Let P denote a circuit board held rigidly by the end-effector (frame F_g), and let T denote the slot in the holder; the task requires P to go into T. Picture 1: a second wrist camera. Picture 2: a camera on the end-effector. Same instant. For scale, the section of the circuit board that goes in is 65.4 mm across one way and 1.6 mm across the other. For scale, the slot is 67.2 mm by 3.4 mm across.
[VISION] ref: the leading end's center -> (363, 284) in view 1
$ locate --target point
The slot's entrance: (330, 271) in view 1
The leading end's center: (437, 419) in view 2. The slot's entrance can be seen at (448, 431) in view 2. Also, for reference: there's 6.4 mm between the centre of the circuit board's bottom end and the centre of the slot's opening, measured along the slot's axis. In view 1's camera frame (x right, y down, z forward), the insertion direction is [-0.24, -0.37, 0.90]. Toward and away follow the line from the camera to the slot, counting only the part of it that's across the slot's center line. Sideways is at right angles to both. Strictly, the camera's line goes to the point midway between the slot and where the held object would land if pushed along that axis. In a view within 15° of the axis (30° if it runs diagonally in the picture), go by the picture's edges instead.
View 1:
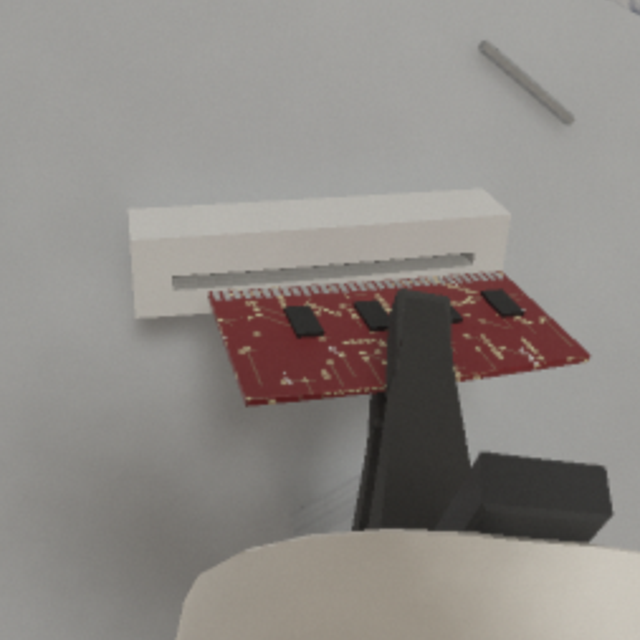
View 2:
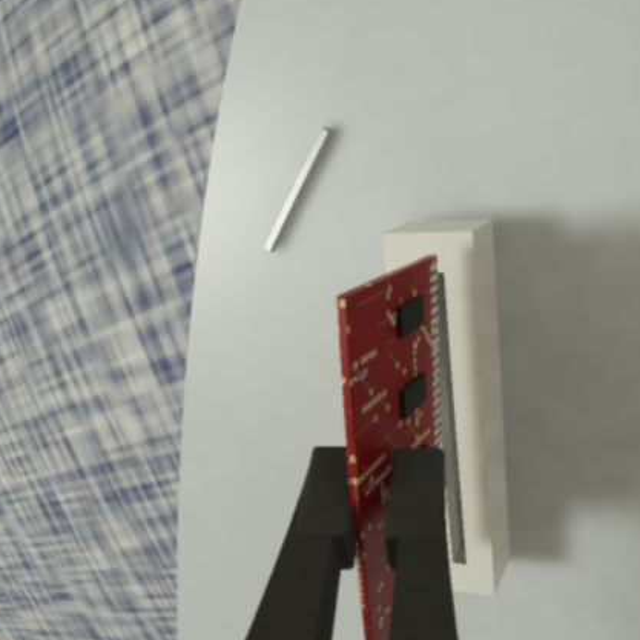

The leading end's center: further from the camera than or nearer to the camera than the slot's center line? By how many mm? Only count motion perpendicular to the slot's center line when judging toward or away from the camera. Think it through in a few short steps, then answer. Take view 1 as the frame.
View 1: leading end at (363, 284), slot at (330, 271)
View 2: leading end at (437, 419), slot at (448, 431)
Let g be the gap along the axis, d the offset away from view 1's camera, and s the offset to the right in view 1
s ≈ 4.8 mm
In view 1 it looks 5.7 mm out along the axis: 0.53 g + 0.85 d - 0.02 s = 5.7
In view 2 it looks -0.6 mm out along the axis: 0.52 g - 0.78 d - 0.36 s = -0.6
Solving: g = 6.4 mm, d = 2.8 mm
Final answer: 2.8 mm further
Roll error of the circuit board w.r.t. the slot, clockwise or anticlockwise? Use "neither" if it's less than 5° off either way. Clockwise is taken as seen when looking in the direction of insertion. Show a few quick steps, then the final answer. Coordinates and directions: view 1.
Across its leading end, its midline runs from (213, 294) to (495, 273)
Matched to the slot, that would run from (213, 300) to (496, 268)
So it's rolled about 2° clockwise
Final answer: neither
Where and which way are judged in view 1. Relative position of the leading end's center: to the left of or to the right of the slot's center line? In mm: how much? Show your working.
Leading end at (363, 284), slot at (330, 271)
Gap along the axis ≈ 6.4 mm
Pushed straight in, it lands at (355, 270)
Its miss has a component of 22.2 px to the right
Scale that way ≈ 4.67 px/mm
Offset = 22.2 / 4.67 = 4.8 mm
Final answer: 4.8 mm right
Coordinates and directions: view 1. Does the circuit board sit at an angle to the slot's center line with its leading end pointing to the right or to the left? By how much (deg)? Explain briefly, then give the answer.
Leading end at (363, 284)
10 mm back along its center line: (380, 307)
If it were straight, that would be at (378, 308)
The difference has a component of 2.4 px to the right
At about 5.06 px/mm, that's 2.4 / 5.06 = 0.5 mm
Its back end leans asin(0.5 / 10) = 3° that way, so its leading end points to the left
Final answer: 3° left
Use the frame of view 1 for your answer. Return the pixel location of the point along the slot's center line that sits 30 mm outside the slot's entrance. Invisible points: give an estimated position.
(372, 348)
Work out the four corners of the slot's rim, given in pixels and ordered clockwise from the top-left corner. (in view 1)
(172, 276), (474, 252), (473, 265), (172, 290)
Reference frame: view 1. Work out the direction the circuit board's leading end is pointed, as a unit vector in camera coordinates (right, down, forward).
[-0.28, -0.34, 0.90]
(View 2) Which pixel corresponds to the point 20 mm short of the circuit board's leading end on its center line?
(397, 461)
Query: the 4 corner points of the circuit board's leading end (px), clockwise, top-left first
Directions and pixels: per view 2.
(429, 260), (437, 261), (444, 555), (437, 554)
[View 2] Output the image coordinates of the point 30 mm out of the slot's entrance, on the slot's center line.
(395, 504)
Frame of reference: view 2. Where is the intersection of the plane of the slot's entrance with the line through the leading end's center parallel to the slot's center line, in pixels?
(447, 407)
